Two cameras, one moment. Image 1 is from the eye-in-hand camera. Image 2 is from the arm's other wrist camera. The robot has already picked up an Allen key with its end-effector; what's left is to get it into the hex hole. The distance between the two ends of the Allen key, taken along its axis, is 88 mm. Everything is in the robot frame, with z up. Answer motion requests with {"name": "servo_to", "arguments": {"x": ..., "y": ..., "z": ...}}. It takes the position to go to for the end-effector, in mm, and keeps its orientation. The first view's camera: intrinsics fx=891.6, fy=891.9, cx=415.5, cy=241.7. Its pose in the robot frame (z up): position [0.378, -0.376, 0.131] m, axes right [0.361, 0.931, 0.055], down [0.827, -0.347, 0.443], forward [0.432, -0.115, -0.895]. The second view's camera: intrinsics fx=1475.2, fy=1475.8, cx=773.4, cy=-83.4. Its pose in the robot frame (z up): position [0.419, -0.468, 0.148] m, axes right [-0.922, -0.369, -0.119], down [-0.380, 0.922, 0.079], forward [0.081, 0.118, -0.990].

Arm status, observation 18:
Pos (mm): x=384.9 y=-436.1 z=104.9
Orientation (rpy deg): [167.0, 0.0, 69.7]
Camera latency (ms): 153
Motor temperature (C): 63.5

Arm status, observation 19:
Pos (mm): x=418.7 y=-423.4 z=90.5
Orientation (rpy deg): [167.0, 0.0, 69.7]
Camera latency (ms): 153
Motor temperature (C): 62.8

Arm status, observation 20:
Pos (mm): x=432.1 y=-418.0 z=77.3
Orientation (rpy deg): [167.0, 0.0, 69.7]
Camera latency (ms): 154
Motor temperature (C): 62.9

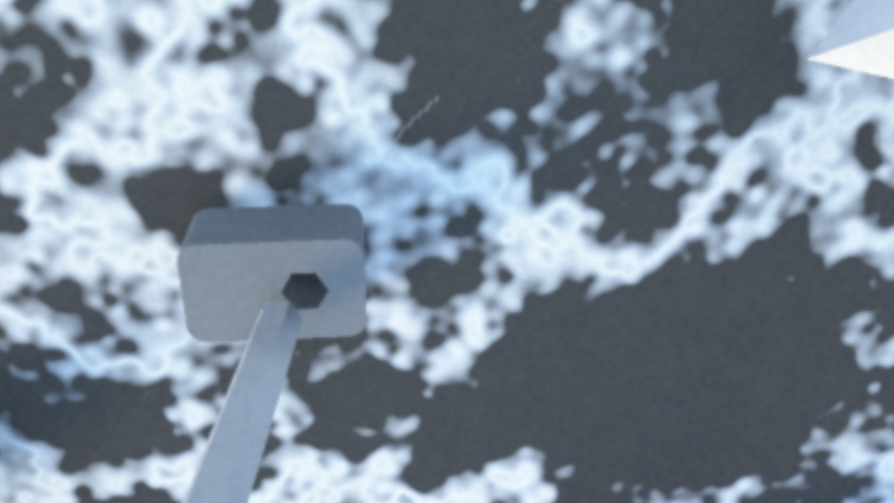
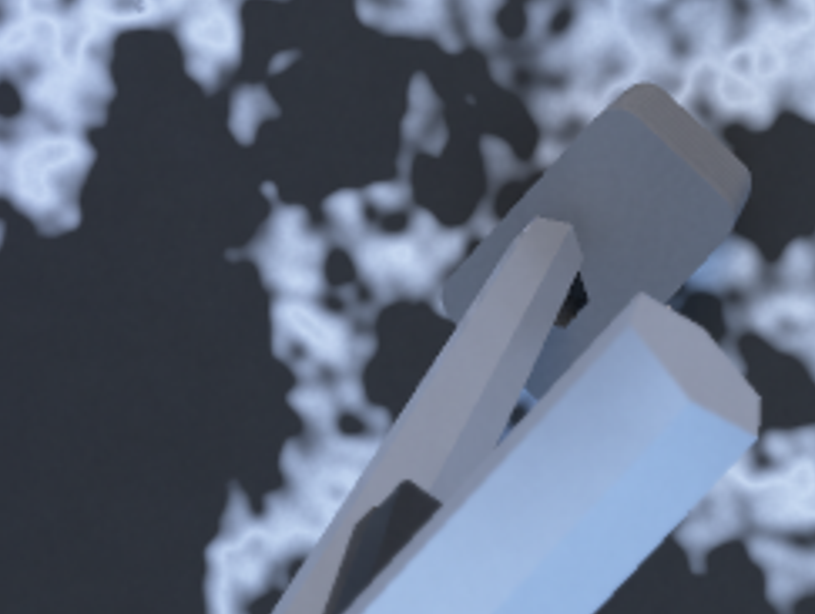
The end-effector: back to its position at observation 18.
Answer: {"name": "servo_to", "arguments": {"x": 384.9, "y": -436.1, "z": 104.9}}
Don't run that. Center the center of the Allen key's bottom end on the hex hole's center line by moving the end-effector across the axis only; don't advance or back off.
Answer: {"name": "servo_to", "arguments": {"x": 430.4, "y": -413.4, "z": 77.3}}
